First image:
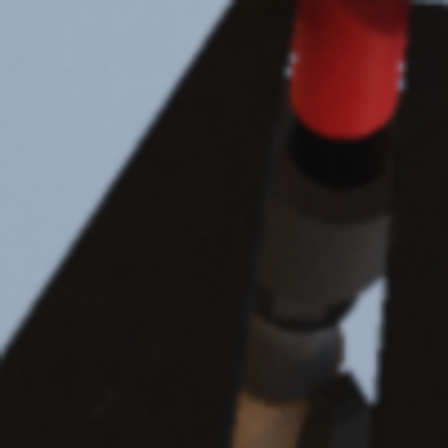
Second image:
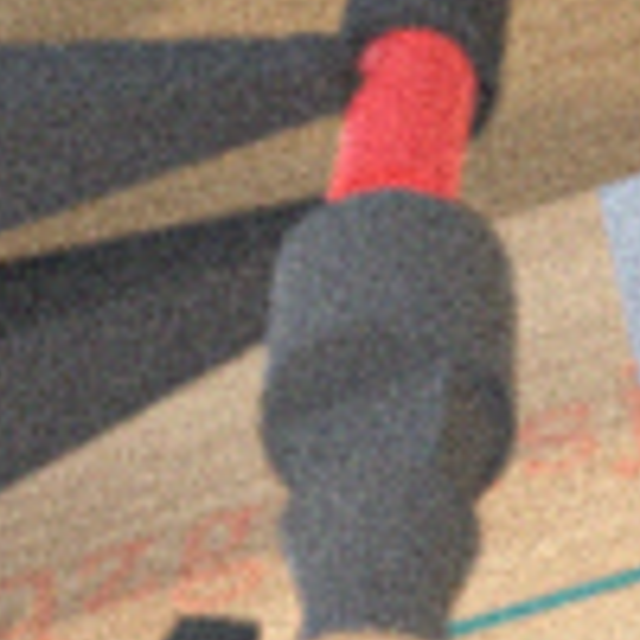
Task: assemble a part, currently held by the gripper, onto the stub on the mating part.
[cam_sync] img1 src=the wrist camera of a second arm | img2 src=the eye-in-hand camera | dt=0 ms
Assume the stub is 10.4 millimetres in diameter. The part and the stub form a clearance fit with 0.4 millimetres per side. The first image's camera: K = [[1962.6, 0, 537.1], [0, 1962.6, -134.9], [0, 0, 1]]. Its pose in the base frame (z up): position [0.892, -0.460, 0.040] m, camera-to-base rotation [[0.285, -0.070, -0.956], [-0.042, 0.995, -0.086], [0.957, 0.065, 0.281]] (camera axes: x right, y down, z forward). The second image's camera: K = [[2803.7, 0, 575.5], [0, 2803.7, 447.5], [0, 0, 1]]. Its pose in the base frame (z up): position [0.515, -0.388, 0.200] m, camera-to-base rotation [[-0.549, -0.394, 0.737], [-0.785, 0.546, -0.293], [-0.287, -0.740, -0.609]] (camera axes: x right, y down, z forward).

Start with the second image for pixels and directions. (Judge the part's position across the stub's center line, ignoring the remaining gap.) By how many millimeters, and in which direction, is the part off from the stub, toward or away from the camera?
1 mm toward the camera
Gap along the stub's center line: 13 mm
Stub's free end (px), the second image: [389, 223]
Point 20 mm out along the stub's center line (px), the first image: [331, 193]
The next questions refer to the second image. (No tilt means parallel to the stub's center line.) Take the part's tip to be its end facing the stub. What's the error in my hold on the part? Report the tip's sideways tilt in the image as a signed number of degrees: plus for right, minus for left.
-3°
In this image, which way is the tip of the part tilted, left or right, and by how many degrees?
Left, 3 degrees
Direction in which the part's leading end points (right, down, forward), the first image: [0.22, -0.60, -0.77]
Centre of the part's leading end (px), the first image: [340, 142]
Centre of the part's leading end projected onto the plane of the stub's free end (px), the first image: [348, 75]
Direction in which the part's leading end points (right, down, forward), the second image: [-0.02, -0.60, 0.80]
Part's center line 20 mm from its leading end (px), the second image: [387, 439]
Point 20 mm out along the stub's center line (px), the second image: [367, 346]
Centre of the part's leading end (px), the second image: [396, 287]
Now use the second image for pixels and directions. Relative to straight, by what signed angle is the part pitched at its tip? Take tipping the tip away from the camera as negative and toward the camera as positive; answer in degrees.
+3°
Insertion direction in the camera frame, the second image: [0.03, -0.54, 0.84]
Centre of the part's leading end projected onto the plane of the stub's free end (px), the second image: [409, 211]
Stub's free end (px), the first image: [343, 91]
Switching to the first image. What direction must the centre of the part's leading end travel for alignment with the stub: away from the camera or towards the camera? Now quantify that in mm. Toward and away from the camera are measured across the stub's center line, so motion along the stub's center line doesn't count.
2 mm towards
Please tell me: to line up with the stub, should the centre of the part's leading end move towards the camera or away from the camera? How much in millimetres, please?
2 mm towards
